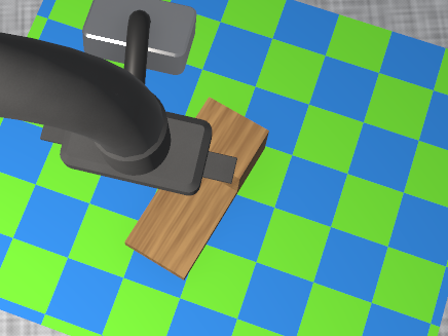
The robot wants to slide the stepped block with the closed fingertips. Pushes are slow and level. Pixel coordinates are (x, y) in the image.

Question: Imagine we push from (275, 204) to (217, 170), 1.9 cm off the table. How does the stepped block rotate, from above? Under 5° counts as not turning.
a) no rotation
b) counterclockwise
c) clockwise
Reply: a
